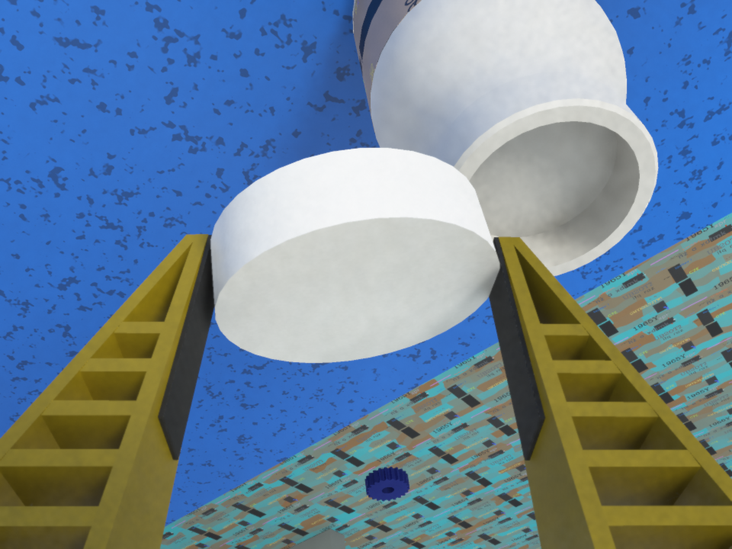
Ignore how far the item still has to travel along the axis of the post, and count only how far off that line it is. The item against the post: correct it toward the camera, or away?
away

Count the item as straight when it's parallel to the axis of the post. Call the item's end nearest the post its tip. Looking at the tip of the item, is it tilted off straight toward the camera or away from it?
Toward

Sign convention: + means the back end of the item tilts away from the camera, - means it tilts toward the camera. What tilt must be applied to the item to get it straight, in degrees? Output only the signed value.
-17

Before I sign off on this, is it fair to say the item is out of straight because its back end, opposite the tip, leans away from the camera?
Yes

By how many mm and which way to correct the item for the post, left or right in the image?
40.6 mm right
